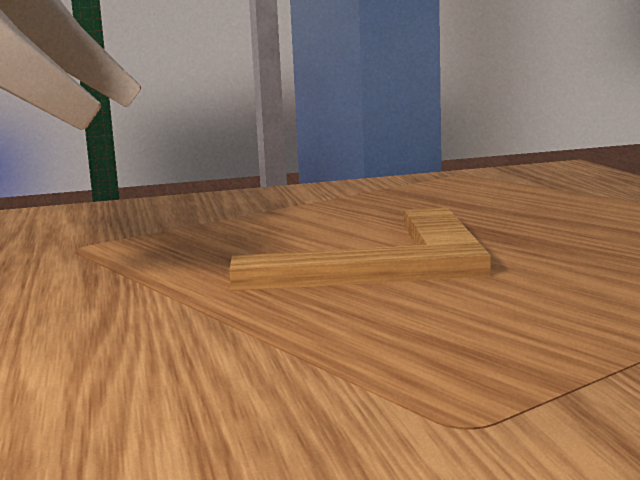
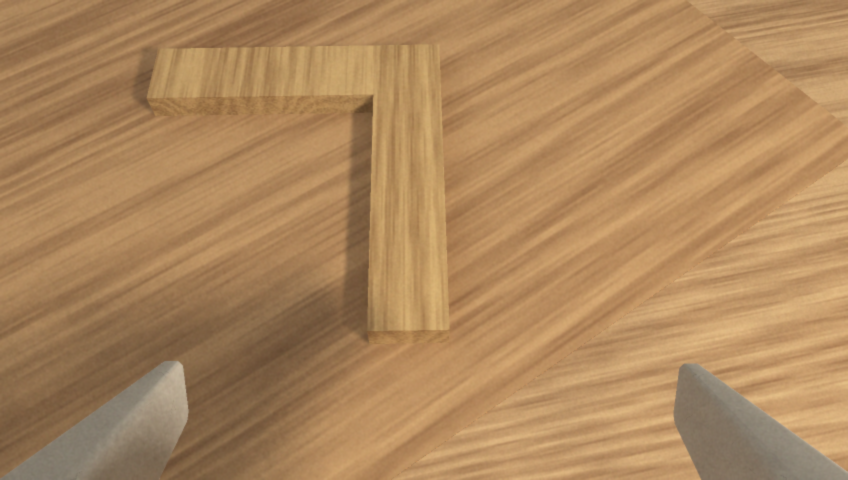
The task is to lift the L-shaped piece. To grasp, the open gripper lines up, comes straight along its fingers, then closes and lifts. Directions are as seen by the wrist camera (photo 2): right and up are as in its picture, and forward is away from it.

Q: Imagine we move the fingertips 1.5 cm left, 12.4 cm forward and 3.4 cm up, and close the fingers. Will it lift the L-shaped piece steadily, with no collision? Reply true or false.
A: true
